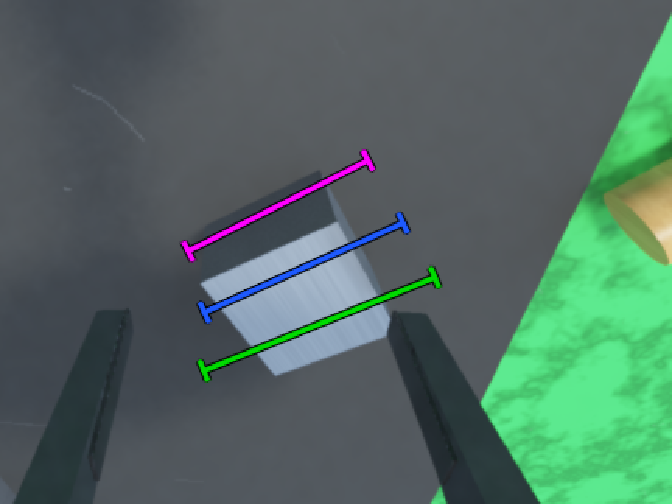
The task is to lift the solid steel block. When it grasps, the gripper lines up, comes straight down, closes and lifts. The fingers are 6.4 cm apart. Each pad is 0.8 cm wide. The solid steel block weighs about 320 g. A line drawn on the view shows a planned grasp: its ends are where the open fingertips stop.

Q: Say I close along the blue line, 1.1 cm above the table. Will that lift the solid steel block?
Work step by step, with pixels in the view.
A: Open fingertips: (204, 312) and (403, 223)
Way in: clear.
The fingers overlap it by 1.5 cm from their tips.
Width at the pads: 3.6 cm
Once gripped, the pads press on it head-on.
Weight: about 320 g
Center of mass: (296, 276), 0.0 cm horizontally from the middle of where it's gripped
The pads can hold that.
Answer: Yes.
